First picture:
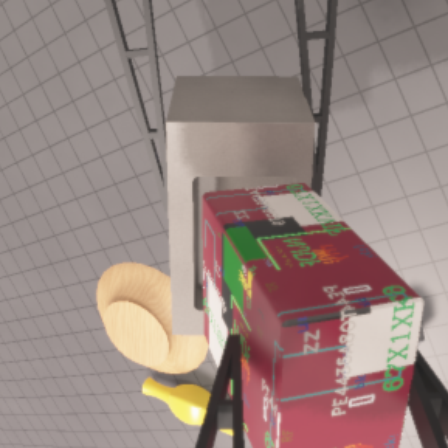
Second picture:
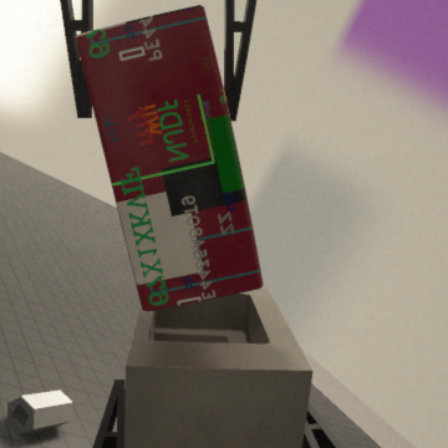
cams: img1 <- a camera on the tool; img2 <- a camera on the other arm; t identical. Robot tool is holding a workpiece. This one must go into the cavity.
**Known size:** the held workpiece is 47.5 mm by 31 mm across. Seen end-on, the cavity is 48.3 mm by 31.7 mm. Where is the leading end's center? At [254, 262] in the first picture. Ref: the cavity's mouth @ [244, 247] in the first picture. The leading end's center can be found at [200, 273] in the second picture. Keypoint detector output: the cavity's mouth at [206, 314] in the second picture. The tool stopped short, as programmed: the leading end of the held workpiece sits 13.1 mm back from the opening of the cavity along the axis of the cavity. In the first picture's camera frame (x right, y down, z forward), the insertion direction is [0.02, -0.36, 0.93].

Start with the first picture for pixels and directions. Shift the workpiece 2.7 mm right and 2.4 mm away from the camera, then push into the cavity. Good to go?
Not yet. That move goes the wrong way. Swing the workpiece's tail end 14° left and 3° away from the camera, pivoting on its leading end. Move the workpiece 2.7 mm left and 2.4 mm away from the camera. Then slide it straight in.
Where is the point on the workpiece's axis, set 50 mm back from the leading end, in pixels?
[314, 355]
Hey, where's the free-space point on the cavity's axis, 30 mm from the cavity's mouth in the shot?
[247, 301]
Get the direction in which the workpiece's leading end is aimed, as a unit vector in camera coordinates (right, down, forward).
[-0.23, -0.29, 0.93]
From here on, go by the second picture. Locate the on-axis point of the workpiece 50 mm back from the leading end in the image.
[161, 100]
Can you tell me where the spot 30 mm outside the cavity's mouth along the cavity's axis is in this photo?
[210, 213]
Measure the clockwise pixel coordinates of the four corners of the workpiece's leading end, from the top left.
[153, 261], [242, 242], [262, 288], [144, 312]
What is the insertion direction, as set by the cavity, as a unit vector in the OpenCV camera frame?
[-0.02, 0.99, 0.15]
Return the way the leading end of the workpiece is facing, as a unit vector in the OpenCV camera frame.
[0.23, 0.95, 0.19]
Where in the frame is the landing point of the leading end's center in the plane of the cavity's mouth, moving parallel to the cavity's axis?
[197, 316]
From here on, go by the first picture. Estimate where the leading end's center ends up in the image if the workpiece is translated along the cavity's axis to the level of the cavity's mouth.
[252, 240]
